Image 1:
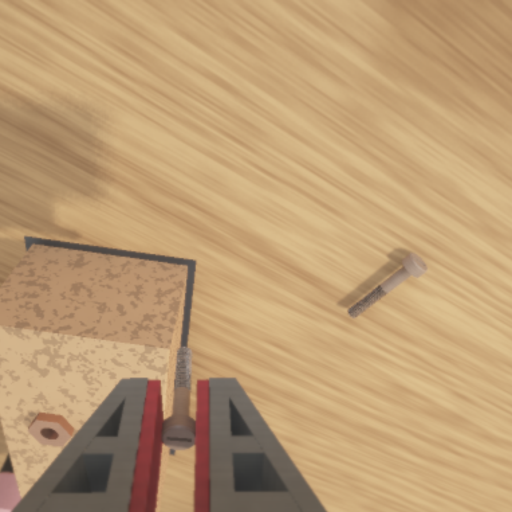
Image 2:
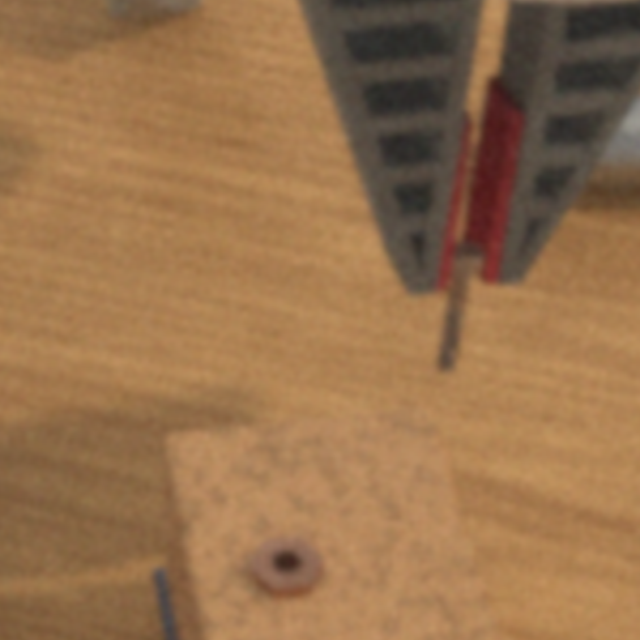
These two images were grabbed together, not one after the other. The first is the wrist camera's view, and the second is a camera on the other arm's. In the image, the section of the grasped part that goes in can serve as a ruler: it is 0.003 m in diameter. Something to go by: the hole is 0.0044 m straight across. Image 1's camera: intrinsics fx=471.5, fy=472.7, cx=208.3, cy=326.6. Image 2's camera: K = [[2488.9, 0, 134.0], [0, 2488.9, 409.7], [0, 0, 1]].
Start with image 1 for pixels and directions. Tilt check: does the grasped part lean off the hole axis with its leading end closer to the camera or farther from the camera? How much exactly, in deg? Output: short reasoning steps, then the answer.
Leading end at [184, 352]
20 mm back along its center line: [179, 431]
If it were straight, that would be at [169, 437]
The difference has a component of 7.5 px closer to the camera
At about 4.05 px/mm, that's 7.5 / 4.05 = 1.9 mm
Its tail end leans asin(1.9 / 20) = 5° that way, so its leading end points farther from the camera
So: Farther, 5 degrees
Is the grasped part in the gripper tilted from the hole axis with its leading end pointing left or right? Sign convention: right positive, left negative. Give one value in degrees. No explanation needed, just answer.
-3
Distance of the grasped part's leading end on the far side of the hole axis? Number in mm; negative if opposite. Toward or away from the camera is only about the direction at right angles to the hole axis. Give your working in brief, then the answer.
Image 1: leading end at [184, 352], hole at [49, 433]
Image 2: leading end at [445, 367], hole at [286, 561]
Let g be the gap along the axis, d the offset away from image 1's camera, and s the offset to the right in image 1
s ≈ 21.7 mm
In image 1 it looks -22.1 mm out along the axis: 0.83 g + 0.55 d - 0.06 s = -22.1
In image 2 it looks 29.8 mm out along the axis: 0.66 g - 0.75 d - 0.02 s = 29.8
Solving: g = 1.0 mm, d = -39.4 mm
So: -39.4
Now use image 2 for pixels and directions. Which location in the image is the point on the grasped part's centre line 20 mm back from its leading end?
[463, 260]
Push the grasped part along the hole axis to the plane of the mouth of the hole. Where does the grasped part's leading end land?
[445, 374]
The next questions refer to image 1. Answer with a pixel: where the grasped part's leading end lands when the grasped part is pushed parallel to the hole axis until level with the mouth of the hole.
[185, 347]
